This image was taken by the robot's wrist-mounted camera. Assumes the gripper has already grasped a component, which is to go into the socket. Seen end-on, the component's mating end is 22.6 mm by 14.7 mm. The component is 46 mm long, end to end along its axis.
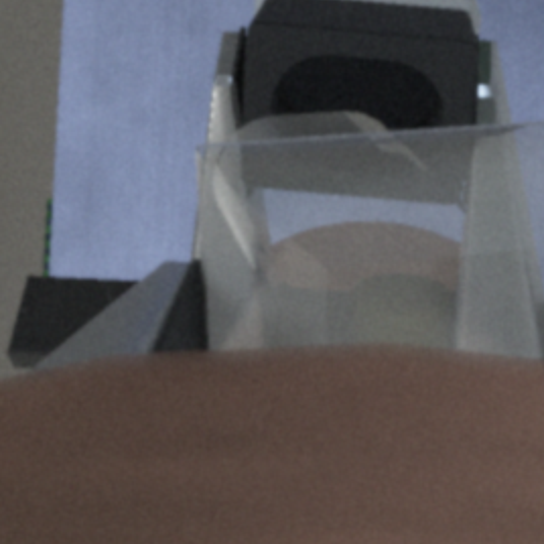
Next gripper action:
Swing the component's tail end 18° left, pivoting on its tip. Twist it 4° clockwise, as seen from its tail end. Move the component 5 mm right and 3 mm closer to the camera. Then guide it straight in.
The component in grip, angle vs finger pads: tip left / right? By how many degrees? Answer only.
Left, 19°
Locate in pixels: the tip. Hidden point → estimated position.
(306, 172)
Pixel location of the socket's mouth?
(356, 116)
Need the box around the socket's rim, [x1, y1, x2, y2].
[270, 54, 444, 175]
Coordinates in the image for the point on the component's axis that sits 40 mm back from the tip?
(417, 313)
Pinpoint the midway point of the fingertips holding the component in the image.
(386, 318)
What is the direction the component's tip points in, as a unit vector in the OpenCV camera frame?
[-0.28, -0.45, 0.85]
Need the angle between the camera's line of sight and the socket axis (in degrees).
15°
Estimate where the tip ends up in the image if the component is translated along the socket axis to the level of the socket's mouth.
(317, 128)
